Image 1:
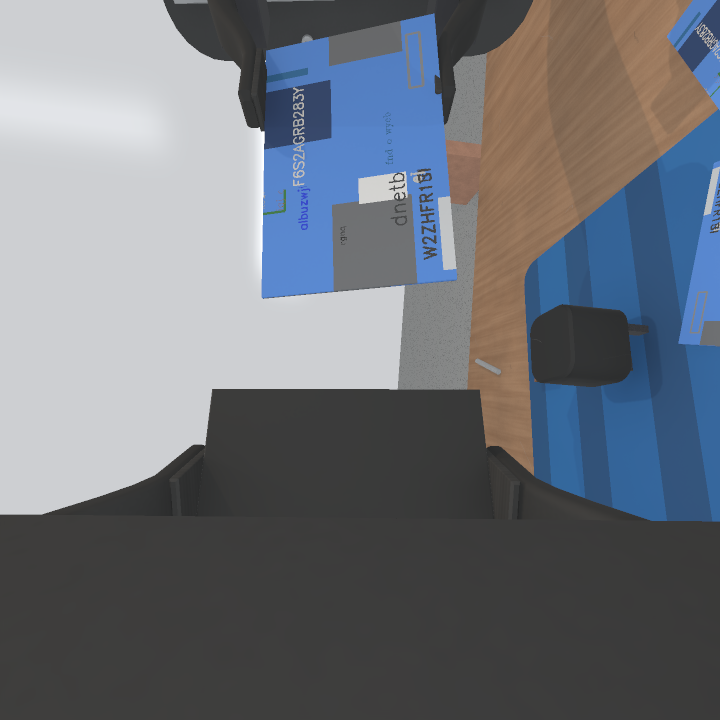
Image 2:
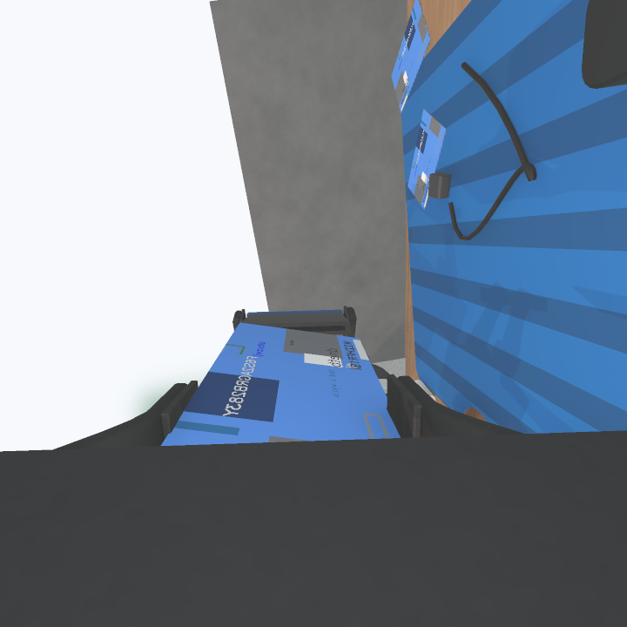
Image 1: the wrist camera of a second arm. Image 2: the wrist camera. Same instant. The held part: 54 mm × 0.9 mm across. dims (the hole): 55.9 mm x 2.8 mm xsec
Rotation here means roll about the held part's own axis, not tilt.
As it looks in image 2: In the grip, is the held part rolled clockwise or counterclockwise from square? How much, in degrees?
9° clockwise
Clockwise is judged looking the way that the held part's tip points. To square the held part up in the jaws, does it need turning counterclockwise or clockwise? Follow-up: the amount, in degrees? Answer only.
9° counterclockwise
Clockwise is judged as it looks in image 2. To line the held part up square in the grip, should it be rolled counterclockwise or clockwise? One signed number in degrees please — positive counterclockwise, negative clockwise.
9
